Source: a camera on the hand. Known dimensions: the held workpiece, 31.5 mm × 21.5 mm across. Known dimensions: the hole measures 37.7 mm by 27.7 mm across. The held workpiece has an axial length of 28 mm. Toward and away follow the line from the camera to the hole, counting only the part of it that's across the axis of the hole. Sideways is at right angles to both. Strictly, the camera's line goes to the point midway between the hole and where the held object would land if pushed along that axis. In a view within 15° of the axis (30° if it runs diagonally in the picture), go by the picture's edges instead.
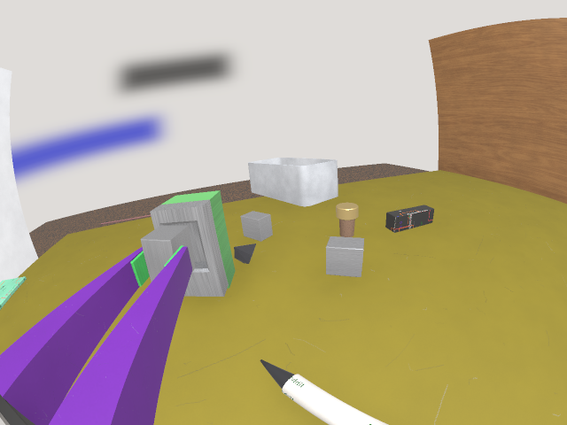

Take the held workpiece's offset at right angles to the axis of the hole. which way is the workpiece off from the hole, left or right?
left
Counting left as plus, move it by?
-4.0 mm
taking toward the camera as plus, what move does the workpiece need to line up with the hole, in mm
-3.8 mm
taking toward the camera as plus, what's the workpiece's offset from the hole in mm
+3.8 mm
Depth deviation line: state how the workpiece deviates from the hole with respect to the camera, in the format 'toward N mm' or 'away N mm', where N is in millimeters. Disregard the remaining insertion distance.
toward 3.8 mm
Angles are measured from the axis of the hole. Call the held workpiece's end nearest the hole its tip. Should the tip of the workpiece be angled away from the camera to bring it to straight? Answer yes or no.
no
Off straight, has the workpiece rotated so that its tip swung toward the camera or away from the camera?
Away from the camera
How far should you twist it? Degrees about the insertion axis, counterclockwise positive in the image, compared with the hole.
+4
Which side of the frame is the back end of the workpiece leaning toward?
Left
